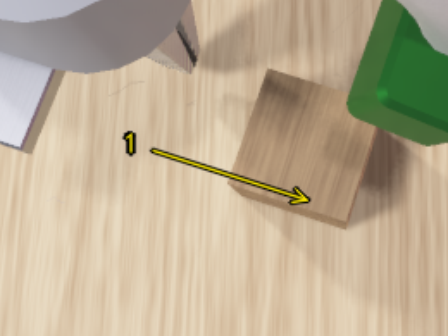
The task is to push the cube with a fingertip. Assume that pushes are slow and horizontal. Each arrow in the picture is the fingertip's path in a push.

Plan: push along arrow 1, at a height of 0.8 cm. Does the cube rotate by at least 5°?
Yes.
